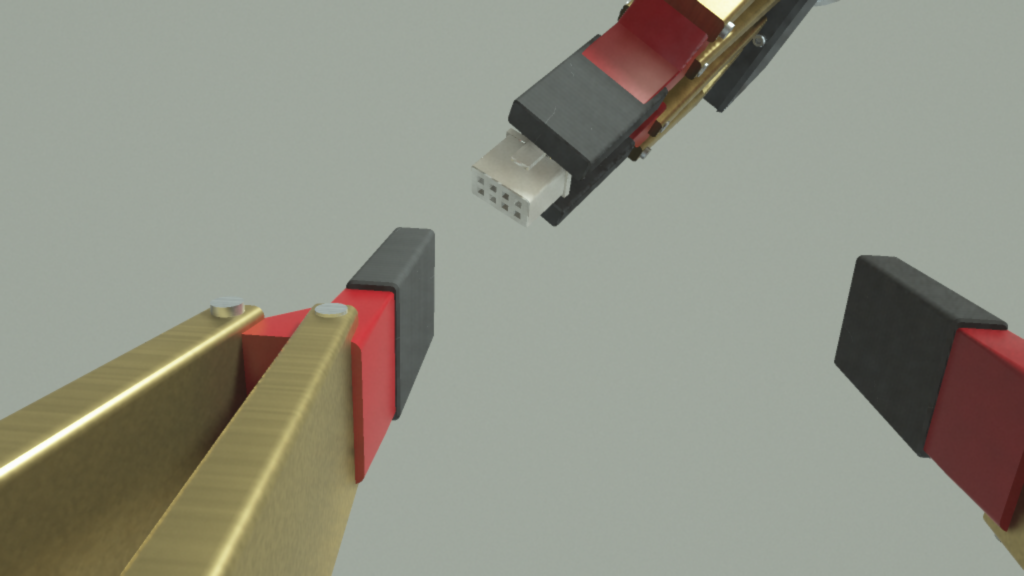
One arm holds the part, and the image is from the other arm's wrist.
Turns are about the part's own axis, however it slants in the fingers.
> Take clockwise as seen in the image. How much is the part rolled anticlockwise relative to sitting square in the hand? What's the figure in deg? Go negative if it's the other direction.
14.0
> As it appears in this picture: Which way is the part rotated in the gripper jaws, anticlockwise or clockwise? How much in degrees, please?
14.0 deg anticlockwise
